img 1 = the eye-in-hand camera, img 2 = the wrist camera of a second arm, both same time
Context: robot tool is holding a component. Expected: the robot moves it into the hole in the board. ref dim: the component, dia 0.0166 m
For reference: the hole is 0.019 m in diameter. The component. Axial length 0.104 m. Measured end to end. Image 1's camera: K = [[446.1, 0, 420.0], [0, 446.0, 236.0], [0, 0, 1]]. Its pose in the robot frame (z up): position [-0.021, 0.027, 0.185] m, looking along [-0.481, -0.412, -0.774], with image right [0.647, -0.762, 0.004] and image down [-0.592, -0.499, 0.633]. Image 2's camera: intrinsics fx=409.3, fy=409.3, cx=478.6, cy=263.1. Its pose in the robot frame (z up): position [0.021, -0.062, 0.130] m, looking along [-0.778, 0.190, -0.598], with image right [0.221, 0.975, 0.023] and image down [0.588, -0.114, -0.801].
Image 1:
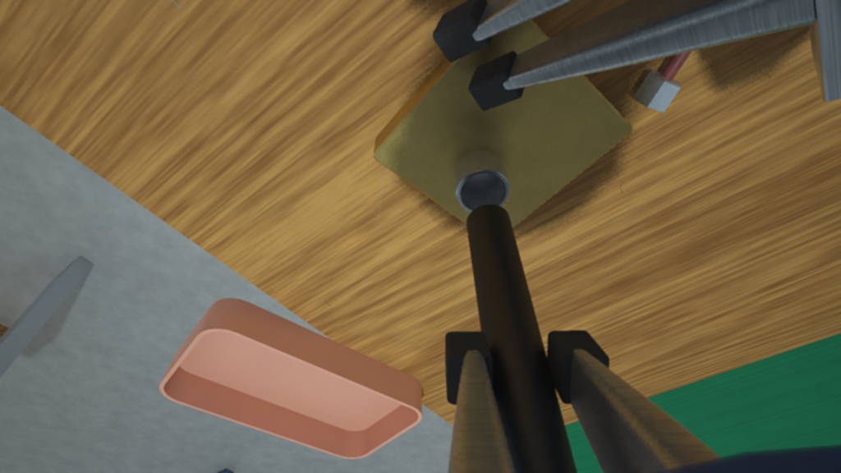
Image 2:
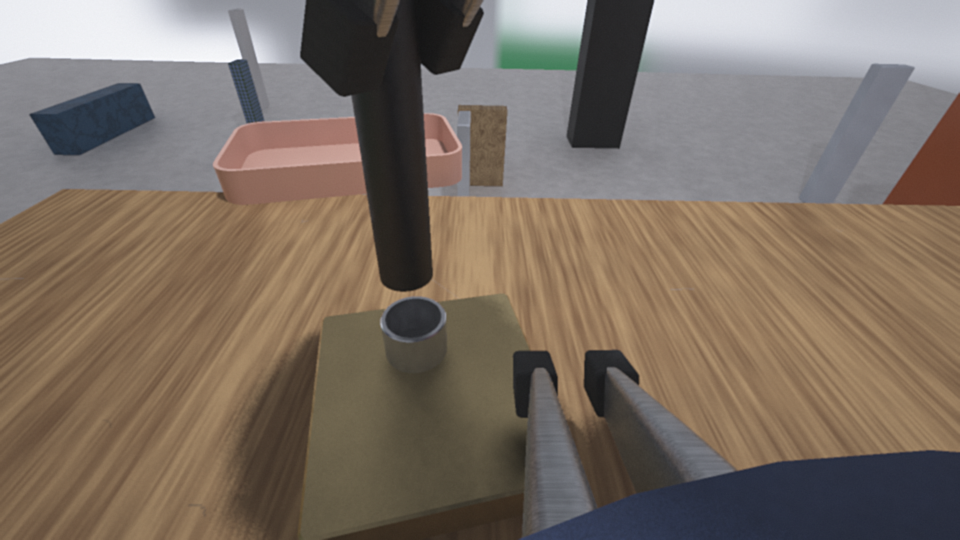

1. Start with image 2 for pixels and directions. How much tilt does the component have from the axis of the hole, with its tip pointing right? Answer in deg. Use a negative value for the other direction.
0
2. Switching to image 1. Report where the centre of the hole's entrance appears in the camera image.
(483, 193)
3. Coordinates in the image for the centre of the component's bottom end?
(488, 222)
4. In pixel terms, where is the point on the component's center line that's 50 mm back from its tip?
(508, 325)
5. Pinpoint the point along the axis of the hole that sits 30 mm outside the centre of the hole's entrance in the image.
(492, 240)
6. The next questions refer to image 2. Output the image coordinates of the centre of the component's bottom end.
(406, 274)
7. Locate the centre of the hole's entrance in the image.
(413, 317)
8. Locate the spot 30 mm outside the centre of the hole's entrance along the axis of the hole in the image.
(406, 244)
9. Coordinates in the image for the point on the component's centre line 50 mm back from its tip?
(389, 113)
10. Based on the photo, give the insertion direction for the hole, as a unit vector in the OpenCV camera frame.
[-0.02, 0.80, 0.60]
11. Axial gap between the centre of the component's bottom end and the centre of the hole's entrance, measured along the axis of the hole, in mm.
17.8 mm
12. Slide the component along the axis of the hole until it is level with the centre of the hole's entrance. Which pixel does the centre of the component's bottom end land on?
(411, 315)
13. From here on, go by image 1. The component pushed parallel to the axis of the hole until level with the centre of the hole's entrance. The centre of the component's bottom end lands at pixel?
(482, 195)
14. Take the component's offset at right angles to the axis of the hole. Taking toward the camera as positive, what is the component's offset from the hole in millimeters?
-1.1 mm
